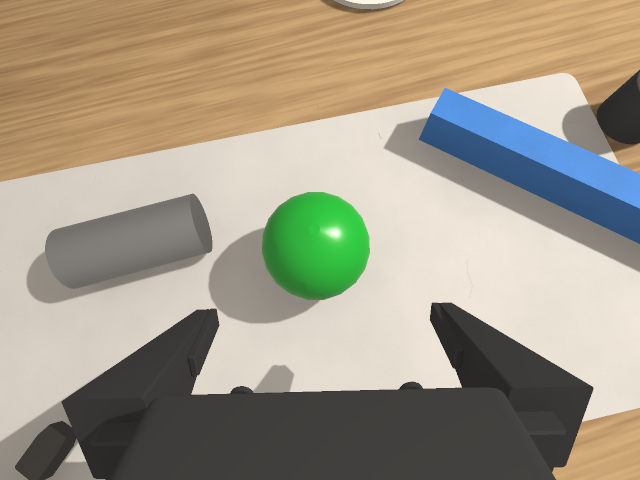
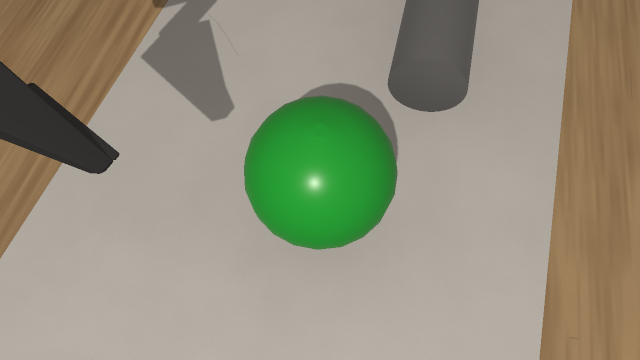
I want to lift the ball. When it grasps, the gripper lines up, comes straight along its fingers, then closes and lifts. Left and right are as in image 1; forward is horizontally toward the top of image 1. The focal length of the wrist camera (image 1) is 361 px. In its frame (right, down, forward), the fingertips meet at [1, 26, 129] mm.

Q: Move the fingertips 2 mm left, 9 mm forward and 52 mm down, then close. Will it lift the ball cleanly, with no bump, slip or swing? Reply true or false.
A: false

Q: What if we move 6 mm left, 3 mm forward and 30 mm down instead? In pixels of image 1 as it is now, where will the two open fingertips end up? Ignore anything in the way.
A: [225, 314] and [397, 309]

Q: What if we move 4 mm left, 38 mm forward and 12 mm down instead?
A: [224, 226] and [405, 220]

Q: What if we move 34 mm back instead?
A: [210, 422] and [439, 416]

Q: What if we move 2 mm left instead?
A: [212, 317] and [424, 312]

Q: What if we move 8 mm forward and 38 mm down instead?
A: [243, 305] and [405, 301]
